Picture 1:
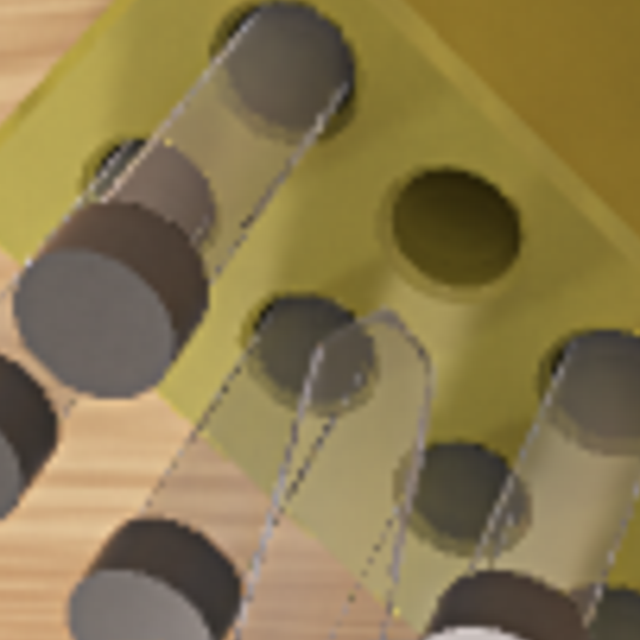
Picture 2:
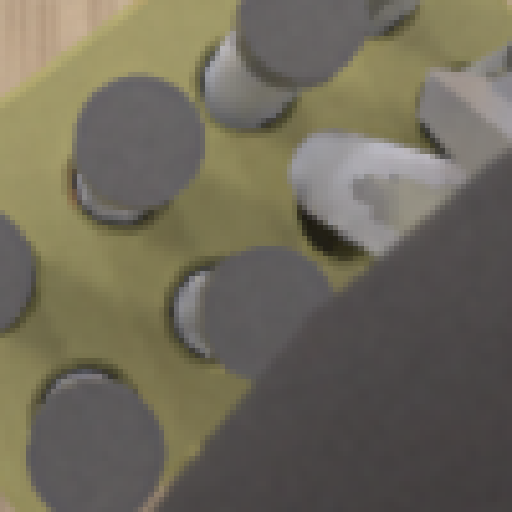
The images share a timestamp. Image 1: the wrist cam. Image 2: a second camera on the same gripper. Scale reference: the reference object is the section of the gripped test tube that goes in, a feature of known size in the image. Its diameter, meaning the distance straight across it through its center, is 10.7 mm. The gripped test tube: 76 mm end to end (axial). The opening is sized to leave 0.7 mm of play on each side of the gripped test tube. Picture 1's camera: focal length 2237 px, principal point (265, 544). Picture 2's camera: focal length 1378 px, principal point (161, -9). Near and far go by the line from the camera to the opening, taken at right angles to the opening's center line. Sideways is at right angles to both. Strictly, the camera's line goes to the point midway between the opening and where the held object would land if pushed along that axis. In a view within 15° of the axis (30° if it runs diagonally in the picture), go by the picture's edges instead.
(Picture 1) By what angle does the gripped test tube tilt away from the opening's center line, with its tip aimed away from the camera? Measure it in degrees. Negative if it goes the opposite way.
7

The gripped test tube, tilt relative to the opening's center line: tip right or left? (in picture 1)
Left

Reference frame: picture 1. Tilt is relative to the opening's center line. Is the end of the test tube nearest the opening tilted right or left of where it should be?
left

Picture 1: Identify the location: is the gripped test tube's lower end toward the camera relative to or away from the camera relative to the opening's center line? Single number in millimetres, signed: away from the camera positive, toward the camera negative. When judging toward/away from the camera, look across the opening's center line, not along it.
6.8
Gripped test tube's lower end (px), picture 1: (386, 321)
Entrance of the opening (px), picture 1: (452, 235)
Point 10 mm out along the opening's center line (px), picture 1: (420, 293)
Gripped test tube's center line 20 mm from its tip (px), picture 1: (357, 442)
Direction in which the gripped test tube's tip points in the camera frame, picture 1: [0.16, -0.57, 0.80]
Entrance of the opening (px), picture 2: (345, 212)
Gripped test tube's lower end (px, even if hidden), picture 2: (317, 167)
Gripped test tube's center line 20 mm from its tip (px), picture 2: (355, 184)
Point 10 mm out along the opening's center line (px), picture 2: (362, 206)
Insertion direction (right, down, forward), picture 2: [-0.08, 0.22, 0.97]
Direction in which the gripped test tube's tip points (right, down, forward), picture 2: [-0.09, 0.03, 0.99]
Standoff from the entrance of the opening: 6.8 mm
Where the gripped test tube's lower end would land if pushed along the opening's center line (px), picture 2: (307, 172)
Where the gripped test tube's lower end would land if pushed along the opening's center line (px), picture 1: (408, 282)
